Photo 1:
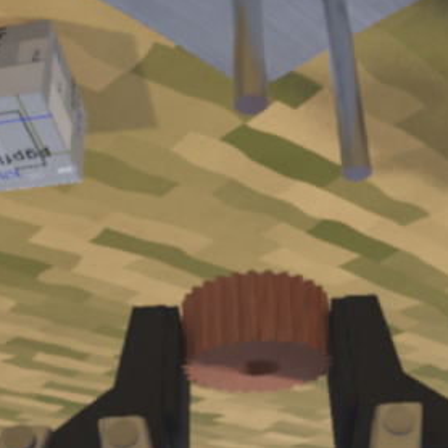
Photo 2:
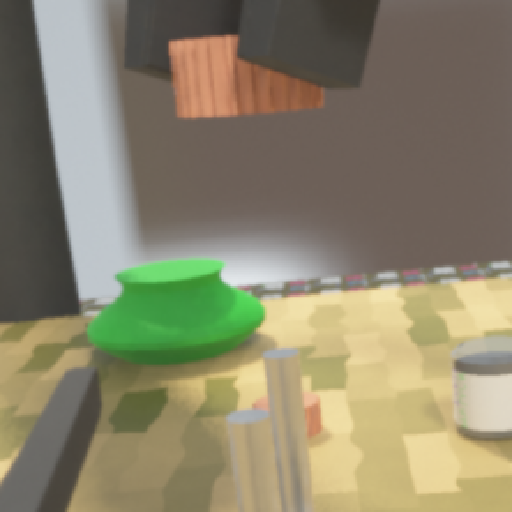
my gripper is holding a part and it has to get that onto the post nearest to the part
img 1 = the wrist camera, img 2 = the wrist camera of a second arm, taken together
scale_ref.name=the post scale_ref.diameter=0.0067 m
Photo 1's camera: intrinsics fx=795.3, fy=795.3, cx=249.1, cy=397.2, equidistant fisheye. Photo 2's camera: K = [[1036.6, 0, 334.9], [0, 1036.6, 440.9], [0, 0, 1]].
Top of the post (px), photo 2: (280, 353)
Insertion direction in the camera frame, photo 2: [0.09, 0.93, 0.35]
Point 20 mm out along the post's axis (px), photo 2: (268, 244)
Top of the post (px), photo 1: (251, 104)
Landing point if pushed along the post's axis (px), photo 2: (277, 352)
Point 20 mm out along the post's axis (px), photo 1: (255, 190)
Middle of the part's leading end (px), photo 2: (250, 111)
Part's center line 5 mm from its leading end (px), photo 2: (248, 80)
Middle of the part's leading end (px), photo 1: (254, 303)
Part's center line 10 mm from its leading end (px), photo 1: (257, 358)
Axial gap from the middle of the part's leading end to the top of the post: 4.3 cm
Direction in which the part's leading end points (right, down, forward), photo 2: [0.07, 0.94, 0.34]
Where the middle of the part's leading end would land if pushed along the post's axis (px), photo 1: (246, 104)
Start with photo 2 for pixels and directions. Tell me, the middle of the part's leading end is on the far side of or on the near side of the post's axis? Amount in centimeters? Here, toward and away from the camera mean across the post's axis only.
Far side, 0.1 cm
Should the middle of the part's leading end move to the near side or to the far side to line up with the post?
Near side
